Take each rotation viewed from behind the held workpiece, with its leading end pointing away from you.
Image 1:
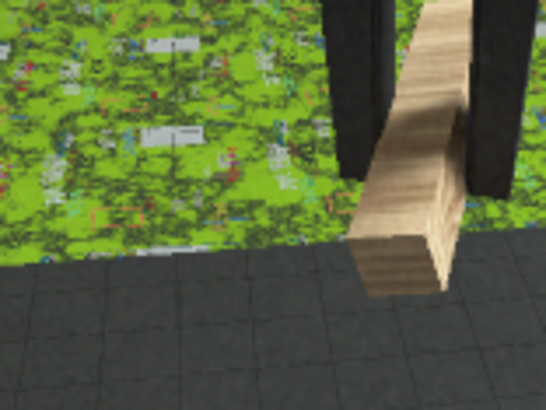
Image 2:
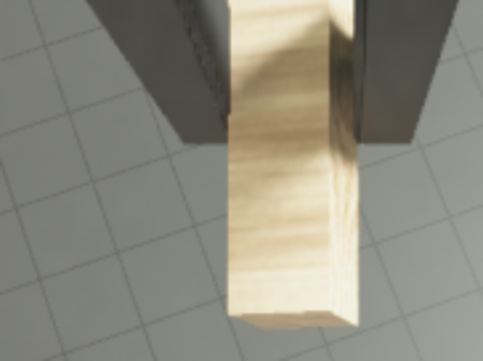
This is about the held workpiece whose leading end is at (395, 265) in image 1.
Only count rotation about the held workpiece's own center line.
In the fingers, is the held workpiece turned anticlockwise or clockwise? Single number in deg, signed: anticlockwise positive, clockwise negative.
-14.7
